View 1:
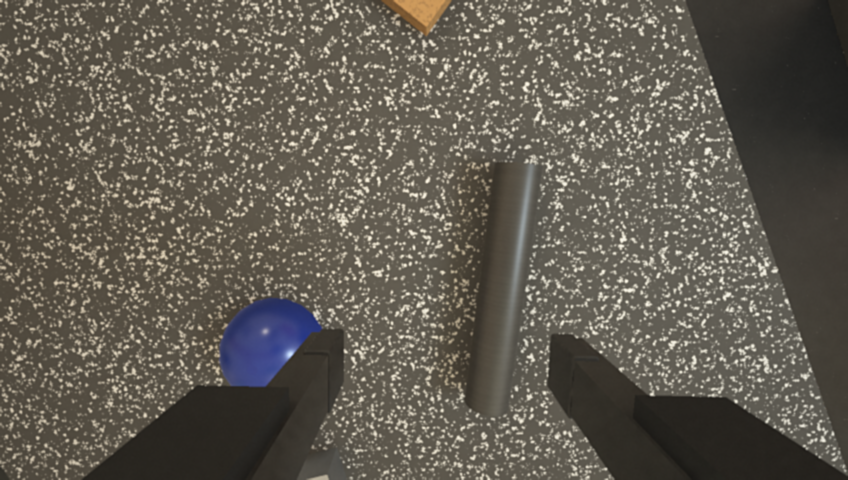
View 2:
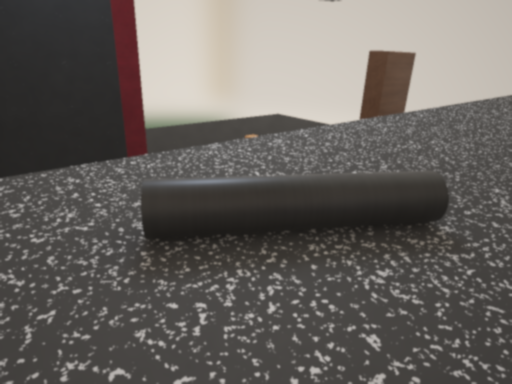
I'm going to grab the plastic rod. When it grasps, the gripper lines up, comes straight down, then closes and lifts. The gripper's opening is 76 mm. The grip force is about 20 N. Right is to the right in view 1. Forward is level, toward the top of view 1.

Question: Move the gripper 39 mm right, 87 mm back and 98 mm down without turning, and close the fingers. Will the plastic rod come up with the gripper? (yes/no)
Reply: no

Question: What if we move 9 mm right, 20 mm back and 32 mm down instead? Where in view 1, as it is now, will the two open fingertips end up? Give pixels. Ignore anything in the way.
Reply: (380, 366) and (541, 370)

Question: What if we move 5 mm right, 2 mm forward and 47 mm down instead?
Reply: (375, 310) and (525, 314)

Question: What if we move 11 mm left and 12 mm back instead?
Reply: (315, 387) and (517, 392)

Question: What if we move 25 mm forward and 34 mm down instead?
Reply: (359, 271) and (524, 275)

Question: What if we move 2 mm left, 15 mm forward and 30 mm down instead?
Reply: (353, 295) and (521, 299)

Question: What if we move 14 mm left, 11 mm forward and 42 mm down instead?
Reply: (334, 295) and (489, 299)

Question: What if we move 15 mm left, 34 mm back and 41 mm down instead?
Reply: (334, 383) and (486, 387)

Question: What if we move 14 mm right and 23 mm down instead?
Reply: (388, 332) and (562, 336)
